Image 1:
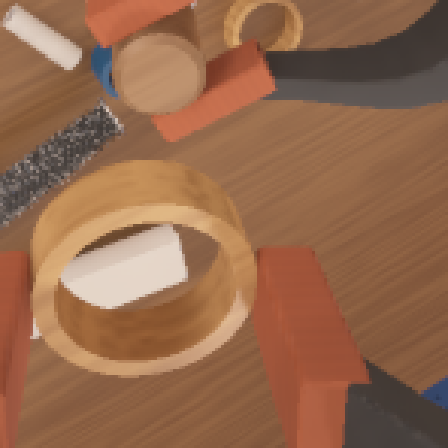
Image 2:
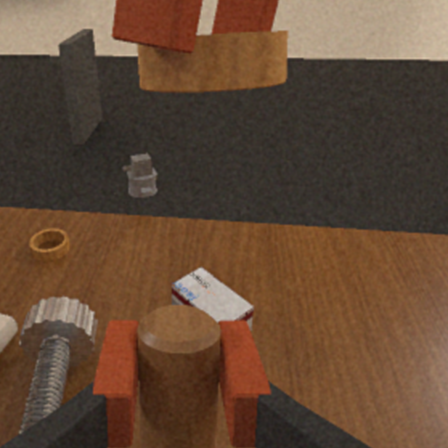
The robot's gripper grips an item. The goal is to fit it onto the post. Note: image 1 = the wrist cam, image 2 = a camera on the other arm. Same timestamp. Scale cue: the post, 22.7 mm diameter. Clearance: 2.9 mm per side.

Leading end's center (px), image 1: [137, 246]
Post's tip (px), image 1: [160, 79]
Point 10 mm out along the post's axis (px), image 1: [162, 101]
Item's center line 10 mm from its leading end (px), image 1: [145, 290]
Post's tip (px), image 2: [178, 321]
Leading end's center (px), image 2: [211, 84]
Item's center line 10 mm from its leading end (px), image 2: [211, 40]
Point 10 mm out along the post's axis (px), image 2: [179, 288]
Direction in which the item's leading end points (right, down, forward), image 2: [0.05, 0.94, 0.34]
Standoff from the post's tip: 63 mm
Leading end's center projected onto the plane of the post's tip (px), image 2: [205, 314]
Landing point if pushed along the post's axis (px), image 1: [129, 63]
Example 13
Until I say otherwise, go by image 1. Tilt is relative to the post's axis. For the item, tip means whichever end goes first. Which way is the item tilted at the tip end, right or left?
Left
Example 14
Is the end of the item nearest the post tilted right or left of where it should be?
left
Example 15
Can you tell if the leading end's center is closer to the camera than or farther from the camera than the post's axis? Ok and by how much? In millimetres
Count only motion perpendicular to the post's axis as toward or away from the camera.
Closer, 5 mm
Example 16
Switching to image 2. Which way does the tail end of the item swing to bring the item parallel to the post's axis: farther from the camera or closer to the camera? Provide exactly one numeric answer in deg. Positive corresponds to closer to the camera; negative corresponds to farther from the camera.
-5
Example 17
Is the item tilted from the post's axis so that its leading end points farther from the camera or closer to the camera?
Farther
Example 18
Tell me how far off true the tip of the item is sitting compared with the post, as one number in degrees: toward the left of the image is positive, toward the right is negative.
-3°
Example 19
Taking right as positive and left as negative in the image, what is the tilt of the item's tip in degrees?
3°
